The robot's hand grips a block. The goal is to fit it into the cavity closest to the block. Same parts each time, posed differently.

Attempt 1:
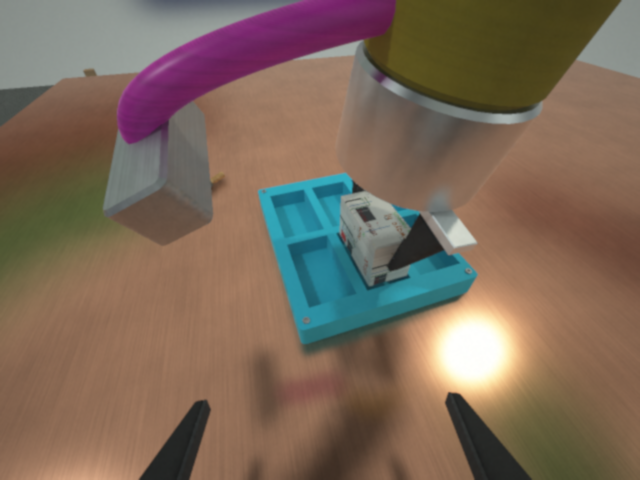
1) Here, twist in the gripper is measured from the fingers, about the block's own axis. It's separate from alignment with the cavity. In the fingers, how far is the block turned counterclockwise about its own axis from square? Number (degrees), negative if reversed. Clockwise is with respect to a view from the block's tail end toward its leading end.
1
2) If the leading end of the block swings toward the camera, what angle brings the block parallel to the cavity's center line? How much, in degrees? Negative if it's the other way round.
0
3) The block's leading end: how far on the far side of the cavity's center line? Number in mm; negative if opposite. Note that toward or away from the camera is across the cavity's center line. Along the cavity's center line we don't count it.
0
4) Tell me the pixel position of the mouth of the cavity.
[370, 253]
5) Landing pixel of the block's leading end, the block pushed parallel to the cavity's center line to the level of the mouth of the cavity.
[370, 253]
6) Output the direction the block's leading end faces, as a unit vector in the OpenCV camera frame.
[0.02, 0.71, 0.71]

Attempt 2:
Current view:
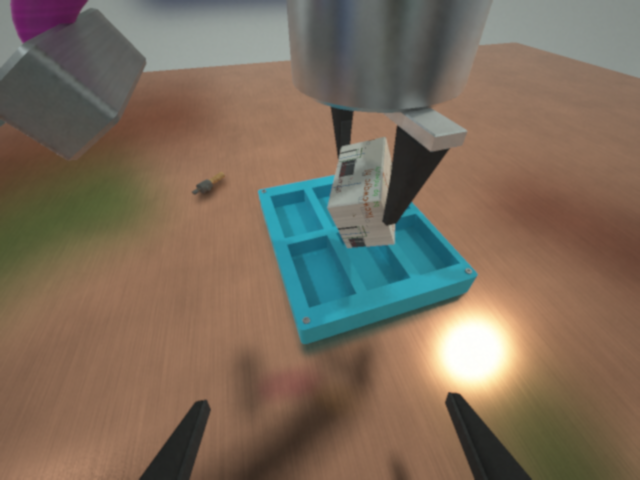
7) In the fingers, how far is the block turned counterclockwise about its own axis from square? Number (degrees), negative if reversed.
-30
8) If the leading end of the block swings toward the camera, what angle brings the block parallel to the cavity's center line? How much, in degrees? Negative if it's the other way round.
9
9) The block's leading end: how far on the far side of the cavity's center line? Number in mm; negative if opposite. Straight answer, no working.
1
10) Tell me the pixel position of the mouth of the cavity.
[370, 253]
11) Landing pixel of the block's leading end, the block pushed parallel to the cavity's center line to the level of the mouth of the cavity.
[367, 251]
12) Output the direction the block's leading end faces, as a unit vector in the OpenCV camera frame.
[0.36, 0.61, 0.70]

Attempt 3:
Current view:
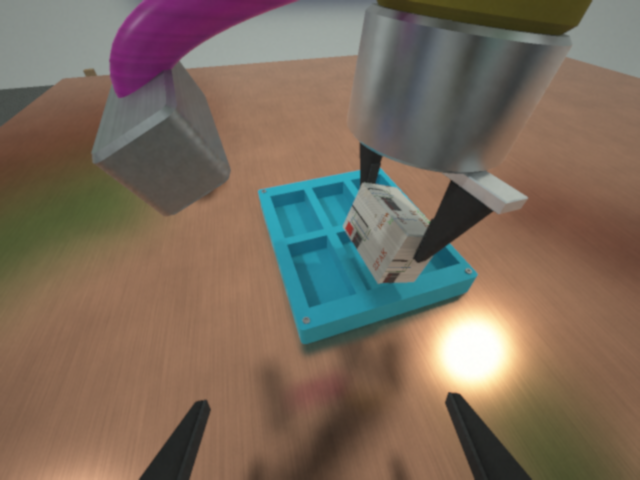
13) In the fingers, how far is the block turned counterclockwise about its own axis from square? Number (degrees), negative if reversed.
-6
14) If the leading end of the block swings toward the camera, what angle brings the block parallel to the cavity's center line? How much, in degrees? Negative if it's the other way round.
-13
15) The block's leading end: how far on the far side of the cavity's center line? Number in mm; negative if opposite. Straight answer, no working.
-12
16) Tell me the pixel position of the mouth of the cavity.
[370, 253]
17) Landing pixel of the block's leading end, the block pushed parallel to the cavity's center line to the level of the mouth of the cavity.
[372, 266]
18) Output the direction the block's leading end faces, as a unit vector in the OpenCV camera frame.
[-0.32, 0.76, 0.56]

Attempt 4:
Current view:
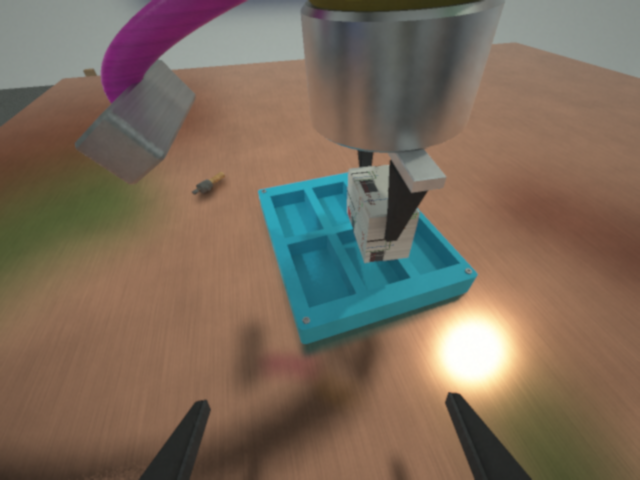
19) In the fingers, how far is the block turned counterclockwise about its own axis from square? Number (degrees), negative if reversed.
0
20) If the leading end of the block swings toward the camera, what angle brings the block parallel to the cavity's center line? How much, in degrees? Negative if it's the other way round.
-2
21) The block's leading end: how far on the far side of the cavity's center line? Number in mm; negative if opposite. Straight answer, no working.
3
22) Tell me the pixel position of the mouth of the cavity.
[370, 253]
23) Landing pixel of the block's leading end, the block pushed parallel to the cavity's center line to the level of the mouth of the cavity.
[371, 251]
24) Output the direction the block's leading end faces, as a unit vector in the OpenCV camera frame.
[0.03, 0.73, 0.68]

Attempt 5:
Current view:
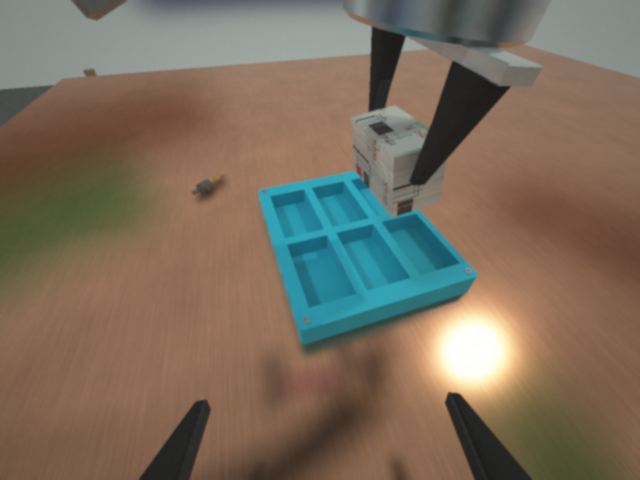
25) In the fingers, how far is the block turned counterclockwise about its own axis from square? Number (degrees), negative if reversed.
3
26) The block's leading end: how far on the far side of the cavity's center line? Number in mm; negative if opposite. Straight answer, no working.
7
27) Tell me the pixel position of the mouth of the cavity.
[370, 253]
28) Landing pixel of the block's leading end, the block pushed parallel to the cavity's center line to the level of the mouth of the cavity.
[380, 248]
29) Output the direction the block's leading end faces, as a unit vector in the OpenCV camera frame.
[0.14, 0.71, 0.69]
